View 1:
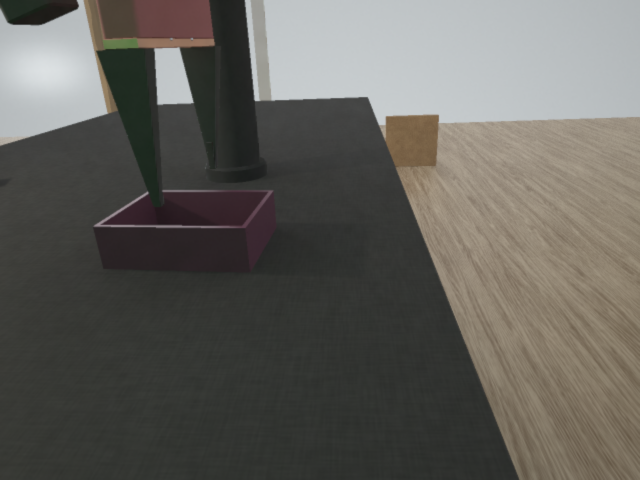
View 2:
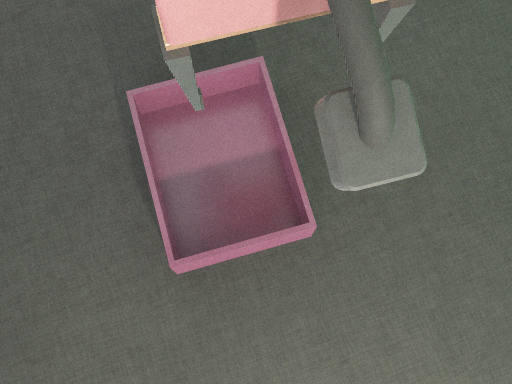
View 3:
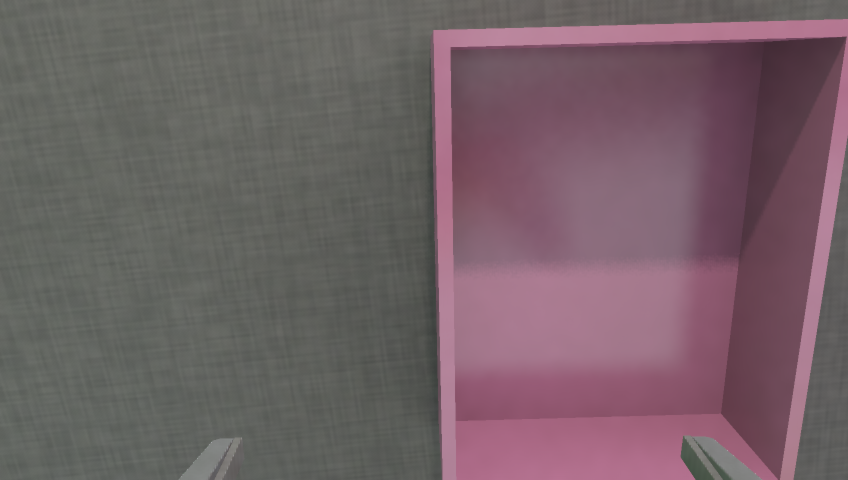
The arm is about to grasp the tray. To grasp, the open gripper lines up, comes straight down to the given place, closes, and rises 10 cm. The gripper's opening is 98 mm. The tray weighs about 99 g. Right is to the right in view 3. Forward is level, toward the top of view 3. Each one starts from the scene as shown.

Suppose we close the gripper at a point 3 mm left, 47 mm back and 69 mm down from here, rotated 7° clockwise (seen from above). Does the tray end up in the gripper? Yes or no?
No

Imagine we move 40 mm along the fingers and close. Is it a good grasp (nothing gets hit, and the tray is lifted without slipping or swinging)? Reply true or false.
true

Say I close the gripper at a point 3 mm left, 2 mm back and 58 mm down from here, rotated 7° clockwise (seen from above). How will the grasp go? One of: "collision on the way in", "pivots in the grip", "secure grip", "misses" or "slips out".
secure grip

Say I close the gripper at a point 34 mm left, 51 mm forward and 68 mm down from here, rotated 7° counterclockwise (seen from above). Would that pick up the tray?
Yes.

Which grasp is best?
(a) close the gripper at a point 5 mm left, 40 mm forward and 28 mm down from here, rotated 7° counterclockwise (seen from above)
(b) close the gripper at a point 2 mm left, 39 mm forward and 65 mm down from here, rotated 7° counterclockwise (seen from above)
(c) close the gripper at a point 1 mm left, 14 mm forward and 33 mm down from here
(b)

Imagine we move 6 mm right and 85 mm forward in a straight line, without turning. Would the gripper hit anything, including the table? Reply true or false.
false
